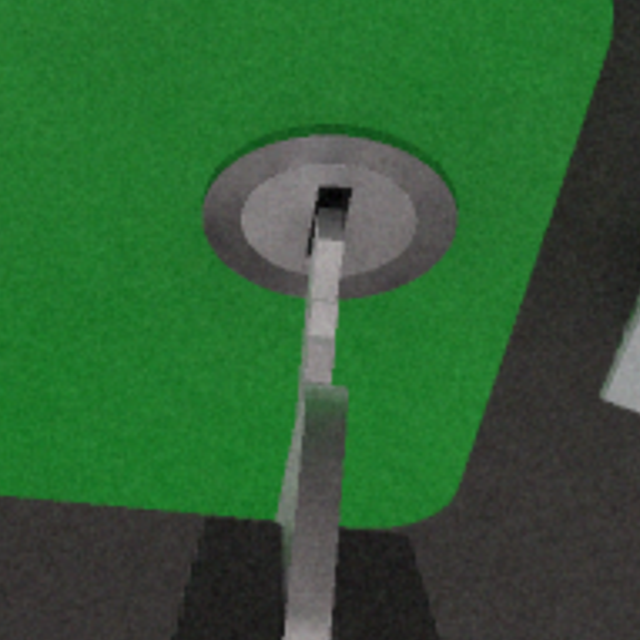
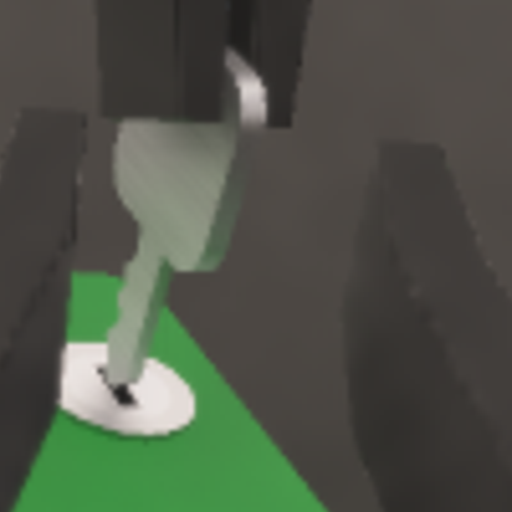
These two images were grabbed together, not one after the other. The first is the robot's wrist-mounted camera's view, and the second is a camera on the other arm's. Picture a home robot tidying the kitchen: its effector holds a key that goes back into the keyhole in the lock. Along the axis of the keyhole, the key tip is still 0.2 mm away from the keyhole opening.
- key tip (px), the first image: (329, 218)
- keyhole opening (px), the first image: (328, 222)
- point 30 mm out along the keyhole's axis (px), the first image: (314, 533)
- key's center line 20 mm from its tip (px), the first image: (312, 423)
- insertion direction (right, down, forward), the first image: [0.09, -0.88, 0.47]
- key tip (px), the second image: (115, 381)
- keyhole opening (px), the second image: (116, 386)
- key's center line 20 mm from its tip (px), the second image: (152, 250)
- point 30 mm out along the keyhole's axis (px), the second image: (178, 181)
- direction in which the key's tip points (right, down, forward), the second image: [-0.22, 0.86, 0.45]
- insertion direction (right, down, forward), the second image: [-0.24, 0.88, 0.42]
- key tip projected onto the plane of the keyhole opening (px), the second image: (114, 383)
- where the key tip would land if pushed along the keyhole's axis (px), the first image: (329, 216)

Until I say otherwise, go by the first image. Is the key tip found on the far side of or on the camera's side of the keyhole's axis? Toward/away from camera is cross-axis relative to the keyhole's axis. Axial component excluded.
camera's side

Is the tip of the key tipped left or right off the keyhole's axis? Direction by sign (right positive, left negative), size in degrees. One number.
2

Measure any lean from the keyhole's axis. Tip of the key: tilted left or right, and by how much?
Right by 2°

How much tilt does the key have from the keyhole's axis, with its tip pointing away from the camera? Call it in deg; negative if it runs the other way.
-1
